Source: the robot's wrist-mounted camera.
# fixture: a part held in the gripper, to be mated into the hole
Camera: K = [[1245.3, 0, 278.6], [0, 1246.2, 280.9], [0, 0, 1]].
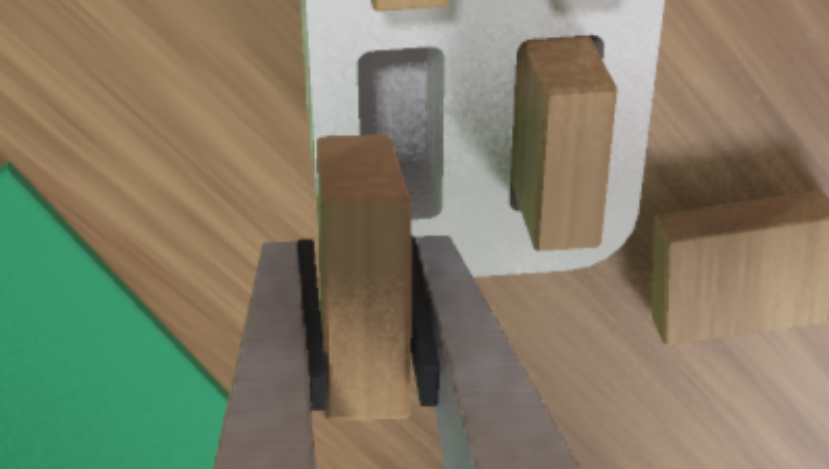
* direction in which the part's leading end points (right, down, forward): [0.02, -0.32, 0.95]
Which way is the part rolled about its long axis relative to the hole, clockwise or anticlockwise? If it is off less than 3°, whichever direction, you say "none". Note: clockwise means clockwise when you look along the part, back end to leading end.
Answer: none
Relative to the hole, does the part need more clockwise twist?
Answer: No.
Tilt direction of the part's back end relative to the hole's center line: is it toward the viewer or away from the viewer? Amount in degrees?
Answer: 17° toward
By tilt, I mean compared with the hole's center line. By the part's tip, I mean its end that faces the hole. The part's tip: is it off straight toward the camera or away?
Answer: Away, by 17°.
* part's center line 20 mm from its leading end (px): (361, 279)
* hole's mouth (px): (401, 138)
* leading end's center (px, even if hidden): (354, 229)
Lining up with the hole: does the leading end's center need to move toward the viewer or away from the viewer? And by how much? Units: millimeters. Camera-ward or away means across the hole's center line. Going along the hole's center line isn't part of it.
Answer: 1.0 mm toward
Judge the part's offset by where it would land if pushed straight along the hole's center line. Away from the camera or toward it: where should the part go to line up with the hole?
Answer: Toward it
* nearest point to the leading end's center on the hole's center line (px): (417, 211)
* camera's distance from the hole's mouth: 17.6 cm
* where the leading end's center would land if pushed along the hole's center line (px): (344, 155)
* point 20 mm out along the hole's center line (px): (418, 216)
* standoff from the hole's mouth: 18.8 mm
